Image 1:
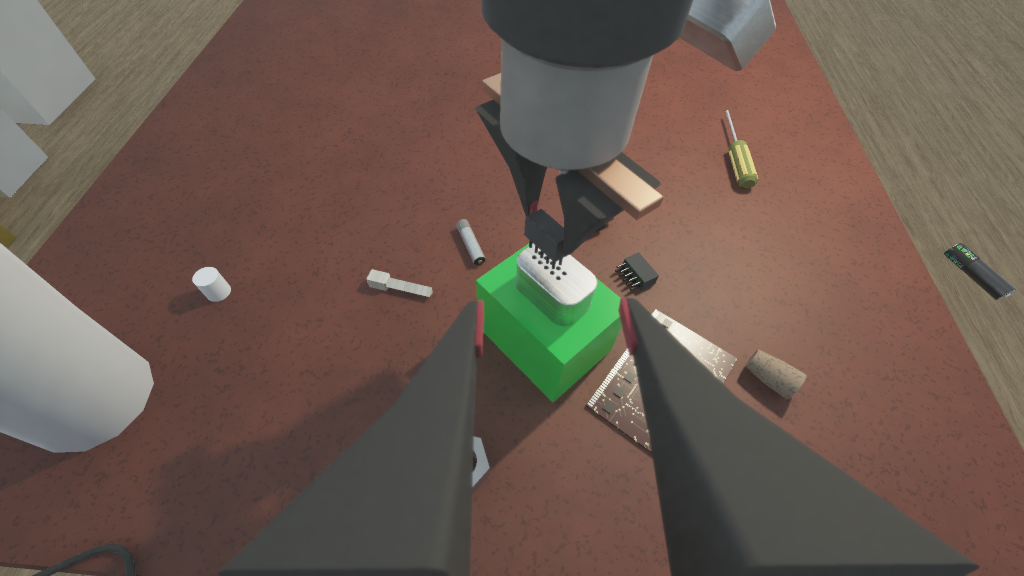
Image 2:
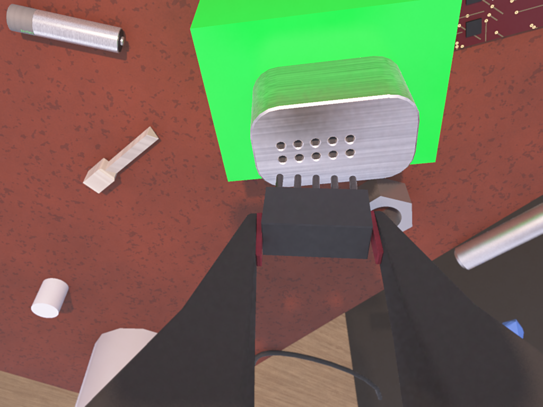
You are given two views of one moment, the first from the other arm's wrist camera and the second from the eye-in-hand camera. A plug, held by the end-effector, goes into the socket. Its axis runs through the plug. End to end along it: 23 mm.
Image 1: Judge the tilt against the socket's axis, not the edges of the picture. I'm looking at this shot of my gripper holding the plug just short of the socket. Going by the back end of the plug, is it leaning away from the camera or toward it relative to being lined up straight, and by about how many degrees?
Away from the camera, 5°

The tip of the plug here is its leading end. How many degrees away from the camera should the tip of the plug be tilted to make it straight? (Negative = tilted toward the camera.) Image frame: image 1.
5°

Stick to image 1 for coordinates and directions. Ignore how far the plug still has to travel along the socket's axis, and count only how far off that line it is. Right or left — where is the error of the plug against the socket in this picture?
Left

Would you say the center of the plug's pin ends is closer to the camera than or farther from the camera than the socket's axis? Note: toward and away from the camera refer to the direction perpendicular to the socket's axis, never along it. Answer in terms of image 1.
Closer

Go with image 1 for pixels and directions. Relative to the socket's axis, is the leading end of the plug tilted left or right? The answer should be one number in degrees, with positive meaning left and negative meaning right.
-1

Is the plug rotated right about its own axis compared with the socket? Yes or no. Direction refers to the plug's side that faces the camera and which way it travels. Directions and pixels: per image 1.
No
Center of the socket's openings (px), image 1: (549, 265)
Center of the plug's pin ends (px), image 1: (545, 255)
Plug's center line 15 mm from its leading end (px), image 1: (547, 236)
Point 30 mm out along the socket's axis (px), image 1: (554, 231)
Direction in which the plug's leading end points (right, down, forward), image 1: [-0.02, 0.64, 0.77]
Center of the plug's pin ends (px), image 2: (315, 184)
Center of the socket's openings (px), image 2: (315, 149)
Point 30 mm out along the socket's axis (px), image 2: (324, 221)
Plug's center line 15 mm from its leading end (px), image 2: (315, 219)
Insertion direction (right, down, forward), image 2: [0.00, -0.68, 0.73]
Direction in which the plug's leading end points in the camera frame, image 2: [0.08, -0.64, 0.76]
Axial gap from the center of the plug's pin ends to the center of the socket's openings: 11.4 mm
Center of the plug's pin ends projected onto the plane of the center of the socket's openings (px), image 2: (313, 160)
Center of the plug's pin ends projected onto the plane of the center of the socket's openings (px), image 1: (543, 267)

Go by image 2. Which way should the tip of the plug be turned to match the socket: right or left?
Left
